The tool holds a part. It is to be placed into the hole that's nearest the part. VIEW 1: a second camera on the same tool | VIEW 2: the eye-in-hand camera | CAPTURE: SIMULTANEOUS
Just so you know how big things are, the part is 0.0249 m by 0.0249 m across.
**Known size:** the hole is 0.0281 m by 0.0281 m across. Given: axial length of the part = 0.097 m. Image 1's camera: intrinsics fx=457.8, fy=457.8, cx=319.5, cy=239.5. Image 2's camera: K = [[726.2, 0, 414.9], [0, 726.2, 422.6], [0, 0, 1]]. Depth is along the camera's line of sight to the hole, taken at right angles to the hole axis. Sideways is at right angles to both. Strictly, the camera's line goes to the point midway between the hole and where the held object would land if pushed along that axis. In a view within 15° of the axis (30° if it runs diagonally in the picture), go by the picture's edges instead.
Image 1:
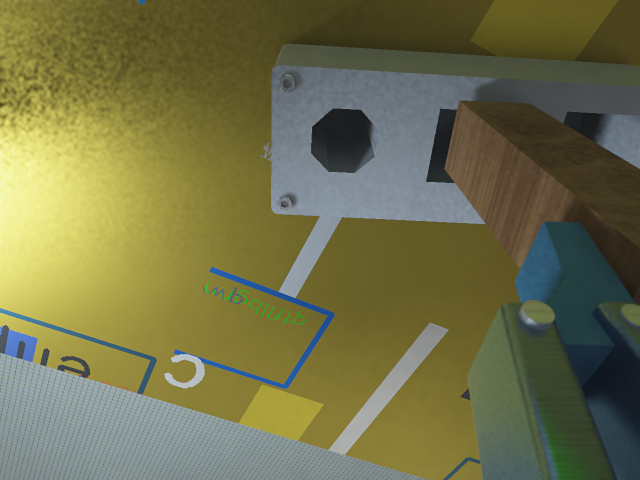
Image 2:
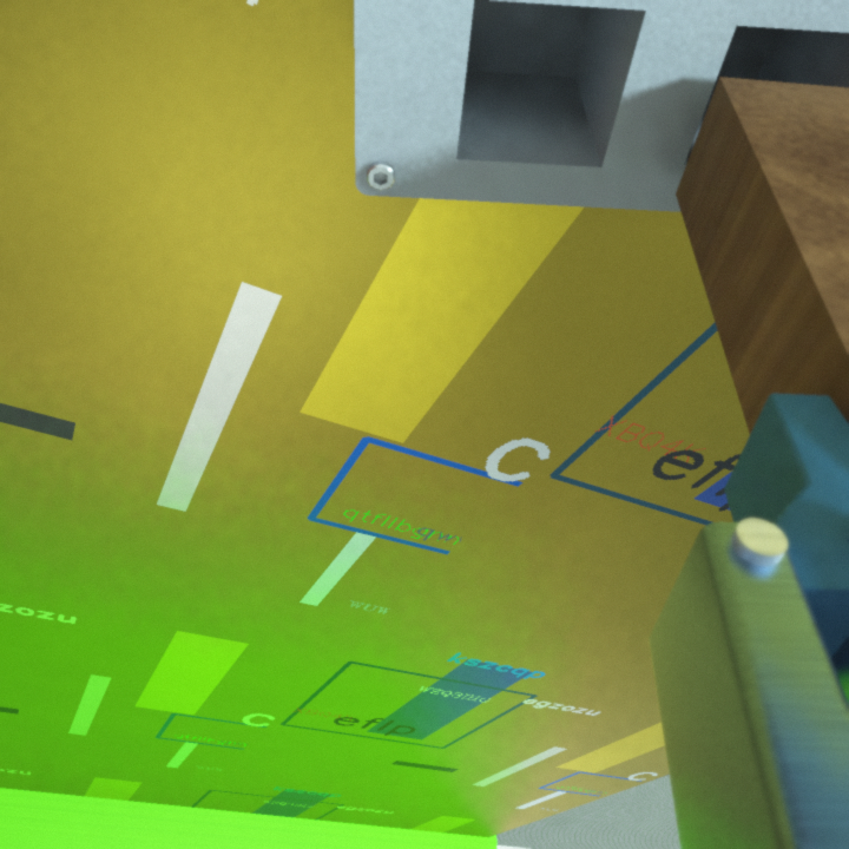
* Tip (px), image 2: (757, 144)
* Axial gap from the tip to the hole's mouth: 4.5 mm
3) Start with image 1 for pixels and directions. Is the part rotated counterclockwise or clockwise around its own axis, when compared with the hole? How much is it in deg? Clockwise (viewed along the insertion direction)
0.0°
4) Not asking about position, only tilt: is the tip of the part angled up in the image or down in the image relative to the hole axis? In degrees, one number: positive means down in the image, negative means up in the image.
-0.3
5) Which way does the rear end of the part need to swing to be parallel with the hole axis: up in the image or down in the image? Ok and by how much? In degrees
Up, 0.3°
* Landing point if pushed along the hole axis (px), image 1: (481, 133)
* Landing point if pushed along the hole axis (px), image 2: (751, 132)
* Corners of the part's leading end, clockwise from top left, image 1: (459, 100), (529, 103), (509, 171), (444, 168)
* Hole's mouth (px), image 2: (777, 104)
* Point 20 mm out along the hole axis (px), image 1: (487, 169)
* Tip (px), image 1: (485, 137)
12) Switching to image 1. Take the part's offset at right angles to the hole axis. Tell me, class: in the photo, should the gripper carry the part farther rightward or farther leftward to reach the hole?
It should carry it farther leftward.
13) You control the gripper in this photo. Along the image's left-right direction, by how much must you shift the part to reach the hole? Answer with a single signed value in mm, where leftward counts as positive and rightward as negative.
+3.2 mm
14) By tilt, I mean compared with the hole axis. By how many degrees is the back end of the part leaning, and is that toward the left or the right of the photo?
3.1°, toward the right.
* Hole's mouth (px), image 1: (470, 148)
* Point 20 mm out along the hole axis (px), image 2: (812, 159)
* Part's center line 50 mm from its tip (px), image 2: (836, 310)
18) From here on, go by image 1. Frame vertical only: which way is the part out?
Toward the top
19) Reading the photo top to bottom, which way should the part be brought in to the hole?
Toward the bottom
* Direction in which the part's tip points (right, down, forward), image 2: [0.06, -0.77, 0.64]
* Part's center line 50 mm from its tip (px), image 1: (555, 200)
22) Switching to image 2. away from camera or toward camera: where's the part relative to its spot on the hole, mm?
away from camera, 2.1 mm
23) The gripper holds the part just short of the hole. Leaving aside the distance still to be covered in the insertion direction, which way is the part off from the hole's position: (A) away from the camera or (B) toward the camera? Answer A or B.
A
